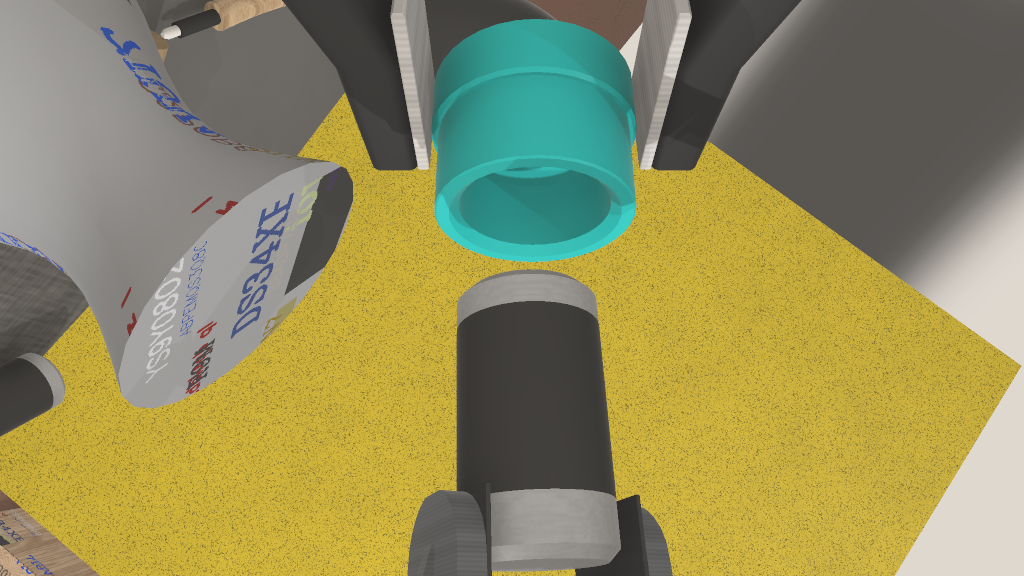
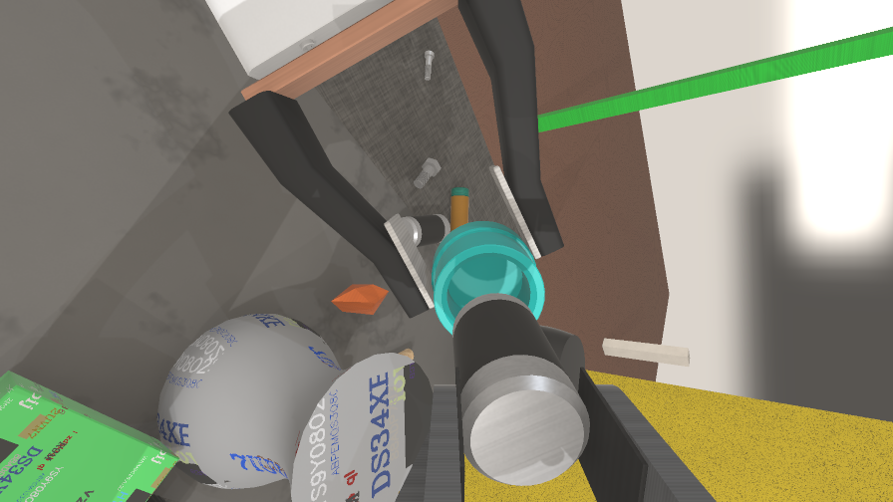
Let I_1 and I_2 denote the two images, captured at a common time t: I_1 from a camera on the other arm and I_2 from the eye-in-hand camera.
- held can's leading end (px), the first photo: (526, 297)
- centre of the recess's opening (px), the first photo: (534, 216)
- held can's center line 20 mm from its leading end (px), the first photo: (530, 394)
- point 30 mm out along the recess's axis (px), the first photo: (537, 356)
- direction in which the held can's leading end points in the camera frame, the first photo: [-0.04, -0.89, 0.45]
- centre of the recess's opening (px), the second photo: (489, 298)
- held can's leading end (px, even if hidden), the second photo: (493, 329)
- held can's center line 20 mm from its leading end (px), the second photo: (503, 362)
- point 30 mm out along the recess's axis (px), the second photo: (500, 340)
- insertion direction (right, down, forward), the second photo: [0.00, -0.29, 0.96]
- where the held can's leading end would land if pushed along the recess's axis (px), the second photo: (488, 308)
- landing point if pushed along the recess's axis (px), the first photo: (525, 225)

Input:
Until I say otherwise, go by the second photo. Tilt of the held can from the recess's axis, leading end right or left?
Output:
left

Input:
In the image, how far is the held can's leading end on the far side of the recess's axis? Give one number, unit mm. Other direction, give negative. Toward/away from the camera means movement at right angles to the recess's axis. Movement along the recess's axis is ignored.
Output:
+3.8

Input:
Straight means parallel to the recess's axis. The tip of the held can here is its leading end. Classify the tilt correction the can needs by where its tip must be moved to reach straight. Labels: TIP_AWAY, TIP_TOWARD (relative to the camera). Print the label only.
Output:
TIP_TOWARD

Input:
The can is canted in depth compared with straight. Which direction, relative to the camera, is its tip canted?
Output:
Away from the camera

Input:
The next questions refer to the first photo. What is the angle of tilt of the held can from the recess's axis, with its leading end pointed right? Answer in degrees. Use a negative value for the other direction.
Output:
-2
